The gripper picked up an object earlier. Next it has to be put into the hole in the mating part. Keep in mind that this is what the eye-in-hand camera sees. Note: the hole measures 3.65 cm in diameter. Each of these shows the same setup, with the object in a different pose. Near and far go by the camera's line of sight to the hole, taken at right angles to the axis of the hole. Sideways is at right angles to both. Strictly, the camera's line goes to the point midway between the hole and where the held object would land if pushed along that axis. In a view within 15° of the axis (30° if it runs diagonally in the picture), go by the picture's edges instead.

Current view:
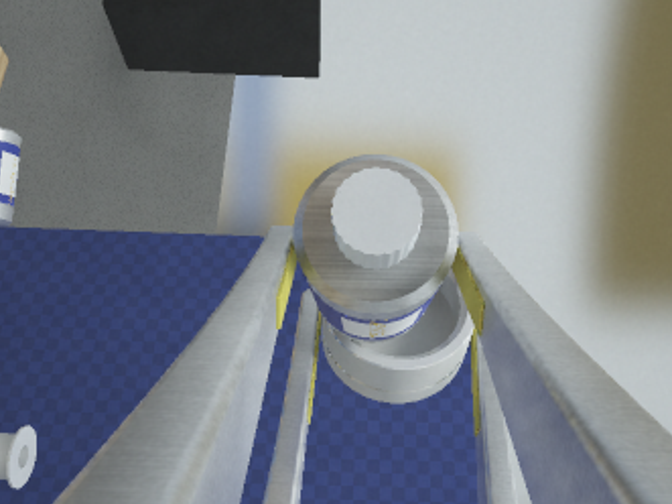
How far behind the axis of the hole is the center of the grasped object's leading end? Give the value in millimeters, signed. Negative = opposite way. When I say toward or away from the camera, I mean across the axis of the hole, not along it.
-1.1
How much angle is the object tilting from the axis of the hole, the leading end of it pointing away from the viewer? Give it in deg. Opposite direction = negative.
22.5
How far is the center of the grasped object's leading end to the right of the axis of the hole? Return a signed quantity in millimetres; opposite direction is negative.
-8.3
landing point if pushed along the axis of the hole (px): x=370, y=297
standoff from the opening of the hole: 6.3 mm

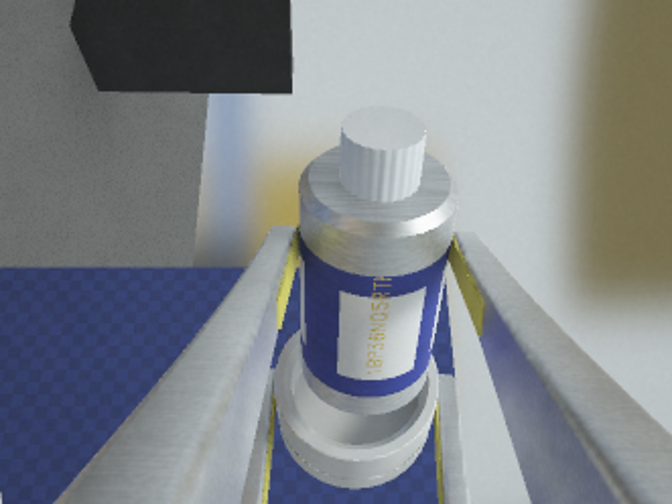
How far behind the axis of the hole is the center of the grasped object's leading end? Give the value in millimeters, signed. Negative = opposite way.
-1.9
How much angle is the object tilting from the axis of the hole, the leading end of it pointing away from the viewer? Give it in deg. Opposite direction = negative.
-11.4
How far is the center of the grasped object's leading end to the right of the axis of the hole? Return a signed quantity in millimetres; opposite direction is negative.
1.8
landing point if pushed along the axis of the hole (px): x=362, y=384
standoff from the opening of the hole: 11.3 mm

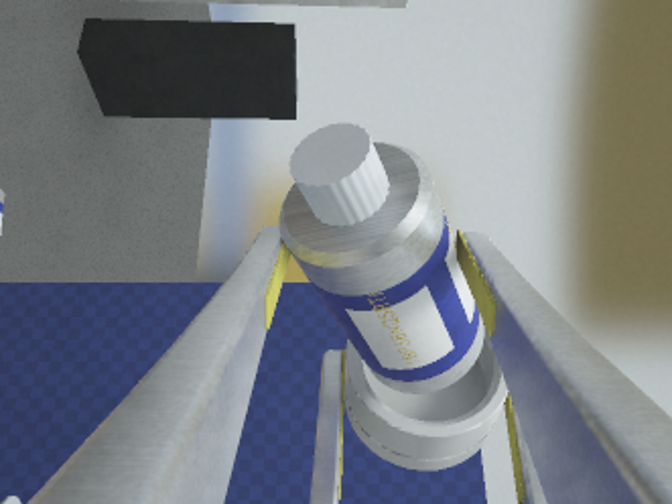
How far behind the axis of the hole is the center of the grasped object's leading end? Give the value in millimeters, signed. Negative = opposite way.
0.5
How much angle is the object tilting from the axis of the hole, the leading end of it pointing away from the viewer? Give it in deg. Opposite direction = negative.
6.5
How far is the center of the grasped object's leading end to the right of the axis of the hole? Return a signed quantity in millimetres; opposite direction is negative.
-2.2
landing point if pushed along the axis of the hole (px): x=421, y=353
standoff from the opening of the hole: 7.1 mm

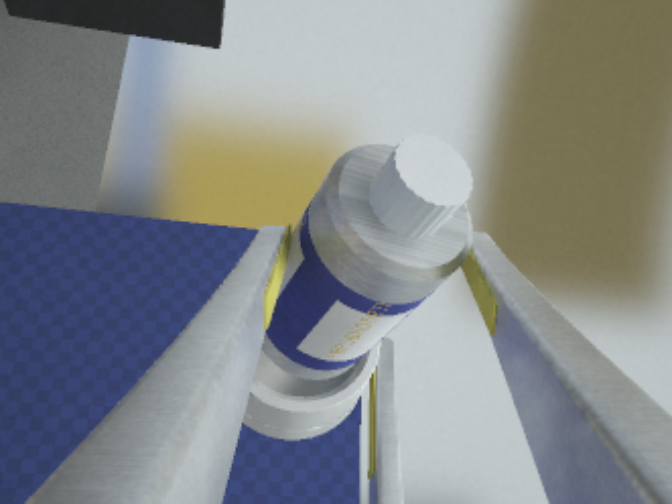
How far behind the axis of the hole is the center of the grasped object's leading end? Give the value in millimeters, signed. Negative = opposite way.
-0.8
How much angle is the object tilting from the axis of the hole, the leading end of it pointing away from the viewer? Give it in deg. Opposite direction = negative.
0.3
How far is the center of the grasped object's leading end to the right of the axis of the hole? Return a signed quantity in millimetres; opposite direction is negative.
1.0
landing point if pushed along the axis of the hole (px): x=304, y=335
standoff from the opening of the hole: 7.4 mm

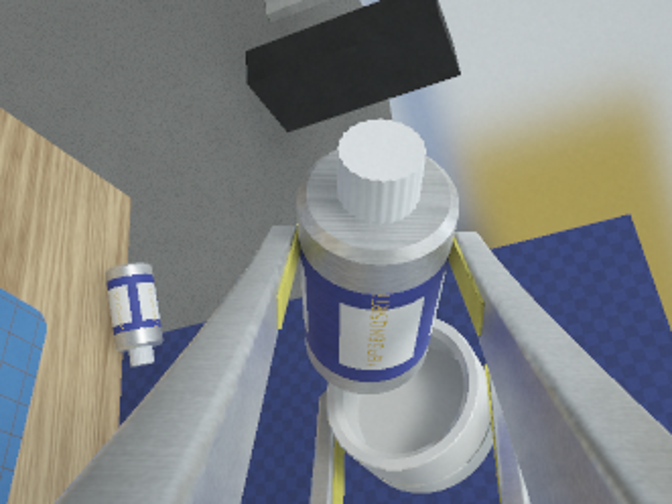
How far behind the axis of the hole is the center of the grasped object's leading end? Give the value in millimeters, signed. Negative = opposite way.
7.7
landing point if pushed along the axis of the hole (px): x=387, y=365
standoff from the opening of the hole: 16.3 mm

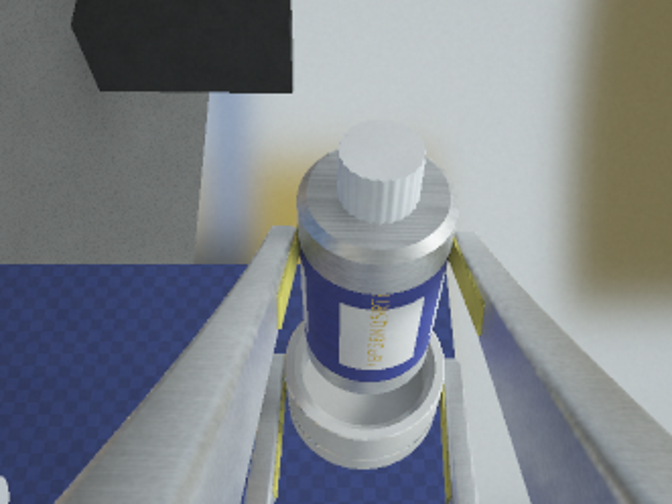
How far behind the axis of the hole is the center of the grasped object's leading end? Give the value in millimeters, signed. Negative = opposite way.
0.0
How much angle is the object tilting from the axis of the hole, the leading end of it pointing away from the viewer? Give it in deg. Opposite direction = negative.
0.0
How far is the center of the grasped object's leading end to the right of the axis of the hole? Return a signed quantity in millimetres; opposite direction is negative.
0.0
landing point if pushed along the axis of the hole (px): x=364, y=361
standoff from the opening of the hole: 11.8 mm

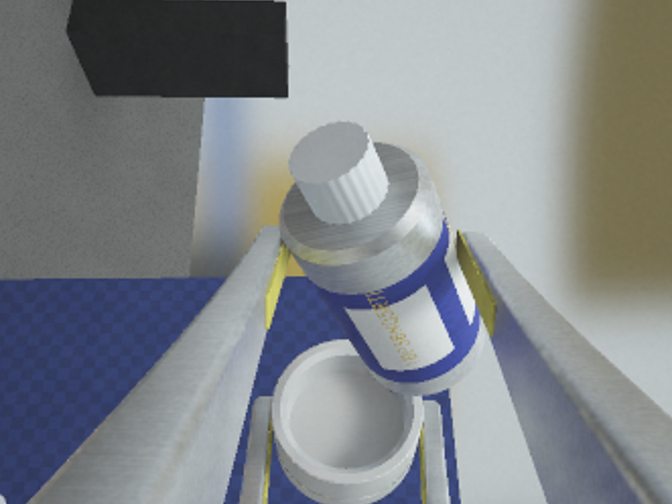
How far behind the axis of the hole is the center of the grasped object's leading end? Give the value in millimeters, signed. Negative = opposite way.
7.3
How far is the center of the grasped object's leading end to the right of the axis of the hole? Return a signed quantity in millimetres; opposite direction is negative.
19.4
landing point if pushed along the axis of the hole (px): x=413, y=393
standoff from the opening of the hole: 32.0 mm

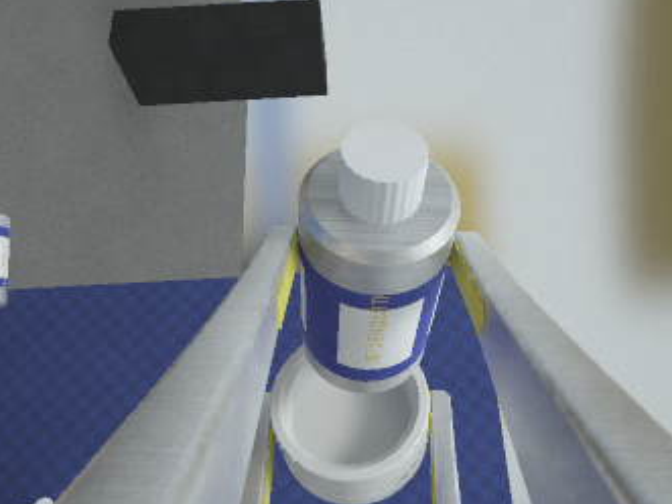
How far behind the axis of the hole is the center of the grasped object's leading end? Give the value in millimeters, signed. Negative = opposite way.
8.1
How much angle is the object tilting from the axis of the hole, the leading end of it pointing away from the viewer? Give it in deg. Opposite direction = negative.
0.9
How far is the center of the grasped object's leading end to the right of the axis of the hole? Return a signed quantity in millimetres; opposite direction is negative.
6.4
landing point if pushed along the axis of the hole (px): x=366, y=370
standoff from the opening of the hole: 18.2 mm
